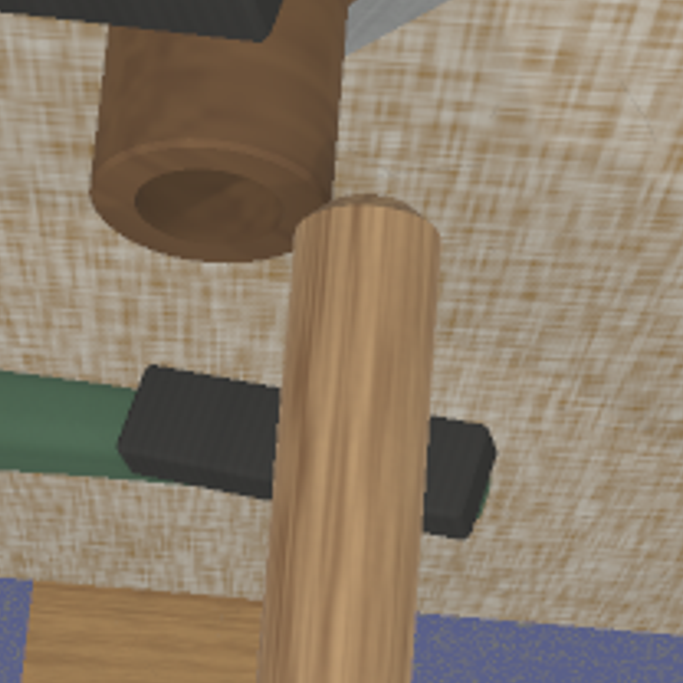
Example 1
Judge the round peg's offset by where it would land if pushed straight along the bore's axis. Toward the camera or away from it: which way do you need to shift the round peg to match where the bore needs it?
Away
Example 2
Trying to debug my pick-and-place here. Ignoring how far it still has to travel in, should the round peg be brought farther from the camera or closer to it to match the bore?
Farther
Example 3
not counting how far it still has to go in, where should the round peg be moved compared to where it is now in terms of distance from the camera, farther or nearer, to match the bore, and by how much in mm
farther, 1.2 mm
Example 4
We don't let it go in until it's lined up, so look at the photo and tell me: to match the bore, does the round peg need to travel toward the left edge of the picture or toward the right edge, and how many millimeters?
Toward the left edge, 11.3 mm
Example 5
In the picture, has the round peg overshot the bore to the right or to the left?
It has overshot to the right.
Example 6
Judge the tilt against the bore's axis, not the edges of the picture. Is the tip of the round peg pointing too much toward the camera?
Yes
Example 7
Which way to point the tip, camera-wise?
Away from the camera.
